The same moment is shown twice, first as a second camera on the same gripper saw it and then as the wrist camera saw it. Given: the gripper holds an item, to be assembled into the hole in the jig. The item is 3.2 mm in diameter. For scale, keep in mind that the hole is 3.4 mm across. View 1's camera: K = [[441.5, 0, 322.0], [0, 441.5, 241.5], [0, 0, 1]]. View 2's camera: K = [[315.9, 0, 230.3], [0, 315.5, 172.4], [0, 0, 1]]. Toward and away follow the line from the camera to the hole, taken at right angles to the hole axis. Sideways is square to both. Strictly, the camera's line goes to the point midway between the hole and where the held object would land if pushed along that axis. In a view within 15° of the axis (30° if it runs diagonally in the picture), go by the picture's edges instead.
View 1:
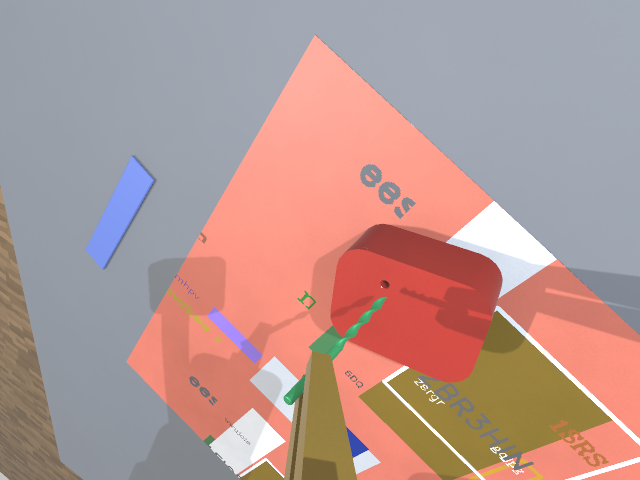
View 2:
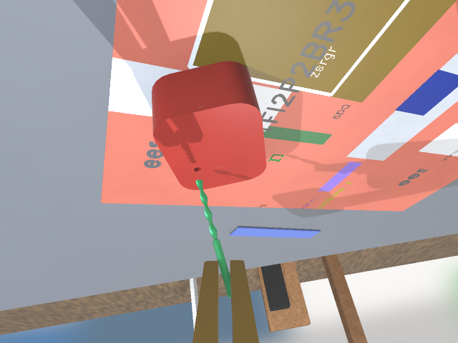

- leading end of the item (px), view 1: (383, 298)
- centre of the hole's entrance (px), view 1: (384, 284)
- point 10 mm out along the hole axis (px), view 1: (374, 298)
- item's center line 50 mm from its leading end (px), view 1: (293, 394)
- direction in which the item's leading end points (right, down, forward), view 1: [0.60, -0.45, 0.66]
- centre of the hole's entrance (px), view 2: (197, 169)
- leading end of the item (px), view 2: (198, 180)
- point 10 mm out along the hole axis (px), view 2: (199, 187)
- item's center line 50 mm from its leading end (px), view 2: (230, 290)
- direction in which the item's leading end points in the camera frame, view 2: [-0.29, -0.87, 0.40]
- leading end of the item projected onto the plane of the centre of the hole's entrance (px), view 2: (197, 166)
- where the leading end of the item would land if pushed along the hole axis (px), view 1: (391, 288)
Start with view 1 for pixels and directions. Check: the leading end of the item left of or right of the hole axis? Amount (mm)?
right, 3 mm
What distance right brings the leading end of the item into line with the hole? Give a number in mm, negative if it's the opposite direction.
-3
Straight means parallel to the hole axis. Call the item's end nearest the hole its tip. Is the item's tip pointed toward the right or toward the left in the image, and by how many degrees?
Toward the right, 6°
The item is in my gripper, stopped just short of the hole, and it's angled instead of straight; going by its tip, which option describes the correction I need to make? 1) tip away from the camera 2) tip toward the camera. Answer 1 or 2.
1
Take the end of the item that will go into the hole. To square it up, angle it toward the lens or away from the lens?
Away from the lens
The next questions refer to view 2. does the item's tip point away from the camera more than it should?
no
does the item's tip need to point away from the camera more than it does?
yes
